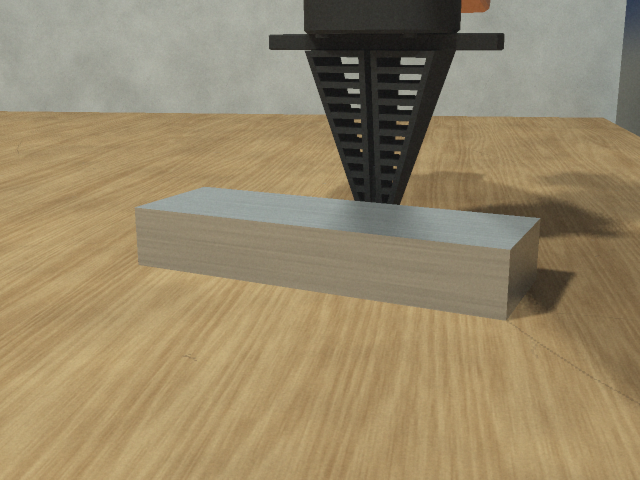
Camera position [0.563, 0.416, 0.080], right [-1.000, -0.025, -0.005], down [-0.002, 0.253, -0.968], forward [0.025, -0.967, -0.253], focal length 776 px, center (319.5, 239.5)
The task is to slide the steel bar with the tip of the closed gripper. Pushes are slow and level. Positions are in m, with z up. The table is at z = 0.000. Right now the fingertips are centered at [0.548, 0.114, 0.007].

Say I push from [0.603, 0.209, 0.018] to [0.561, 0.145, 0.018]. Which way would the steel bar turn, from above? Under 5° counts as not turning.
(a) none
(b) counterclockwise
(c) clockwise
a
